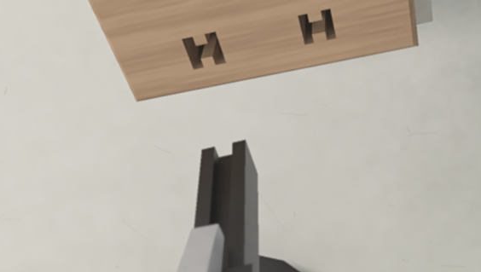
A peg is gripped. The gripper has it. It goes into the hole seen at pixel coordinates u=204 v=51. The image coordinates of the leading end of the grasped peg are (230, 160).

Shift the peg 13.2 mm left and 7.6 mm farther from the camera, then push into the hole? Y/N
No. Swing the peg's tail end 4.1° left and 2.0° farther from the camera, pivoting on its tip. Then make that move, and push it straight in.

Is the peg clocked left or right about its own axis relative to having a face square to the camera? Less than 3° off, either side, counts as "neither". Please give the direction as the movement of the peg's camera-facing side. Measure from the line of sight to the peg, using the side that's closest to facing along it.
left
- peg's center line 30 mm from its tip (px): (226, 252)
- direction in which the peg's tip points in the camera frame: [-0.02, -0.67, 0.74]
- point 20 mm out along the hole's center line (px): (195, 85)
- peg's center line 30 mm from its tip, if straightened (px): (215, 253)
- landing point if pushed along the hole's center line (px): (249, 40)
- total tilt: 4.6°
